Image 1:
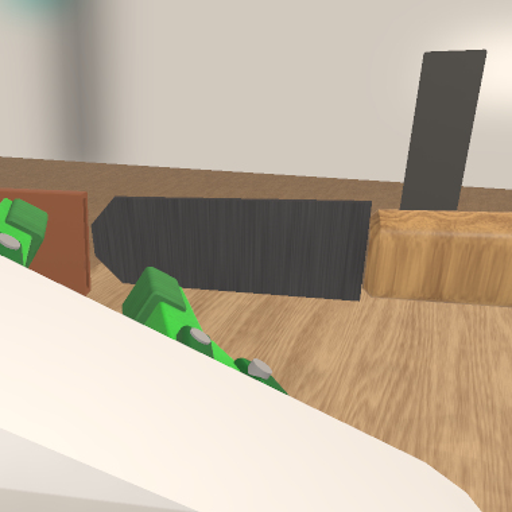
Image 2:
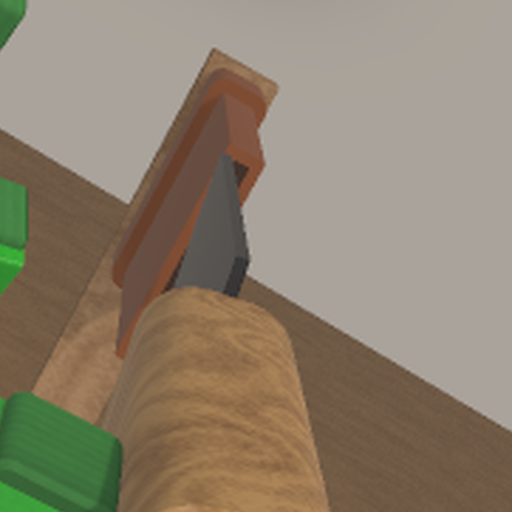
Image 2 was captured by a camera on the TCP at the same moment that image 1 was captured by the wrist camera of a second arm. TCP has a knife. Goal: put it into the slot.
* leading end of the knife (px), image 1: [93, 240]
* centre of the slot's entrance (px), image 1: [86, 244]
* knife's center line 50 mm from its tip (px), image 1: [269, 248]
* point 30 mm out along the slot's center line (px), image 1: [185, 252]
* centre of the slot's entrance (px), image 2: [188, 261]
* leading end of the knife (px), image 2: [189, 248]
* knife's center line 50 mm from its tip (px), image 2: [192, 340]
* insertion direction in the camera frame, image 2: [0.00, -0.39, 0.92]
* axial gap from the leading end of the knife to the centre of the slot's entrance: 0.27 cm
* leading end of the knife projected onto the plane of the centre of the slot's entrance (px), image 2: [189, 244]
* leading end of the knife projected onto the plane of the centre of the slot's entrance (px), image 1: [84, 239]
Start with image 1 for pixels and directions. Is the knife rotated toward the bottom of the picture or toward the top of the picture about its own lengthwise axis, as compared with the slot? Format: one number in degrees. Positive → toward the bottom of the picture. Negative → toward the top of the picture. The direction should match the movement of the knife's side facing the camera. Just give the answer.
10
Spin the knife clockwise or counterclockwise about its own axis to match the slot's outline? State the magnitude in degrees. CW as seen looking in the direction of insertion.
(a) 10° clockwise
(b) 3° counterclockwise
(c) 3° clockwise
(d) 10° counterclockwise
a
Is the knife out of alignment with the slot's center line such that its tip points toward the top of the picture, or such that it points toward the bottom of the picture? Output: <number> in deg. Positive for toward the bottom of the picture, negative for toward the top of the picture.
1
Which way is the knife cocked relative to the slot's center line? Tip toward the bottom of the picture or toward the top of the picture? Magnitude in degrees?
down, 1°
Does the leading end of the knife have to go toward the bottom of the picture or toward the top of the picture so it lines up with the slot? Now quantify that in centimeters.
down, 0.16 cm
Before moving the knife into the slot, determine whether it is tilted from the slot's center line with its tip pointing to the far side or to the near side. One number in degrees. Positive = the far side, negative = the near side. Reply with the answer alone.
1
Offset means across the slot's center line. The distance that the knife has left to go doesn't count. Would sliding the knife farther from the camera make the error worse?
No
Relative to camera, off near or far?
Near
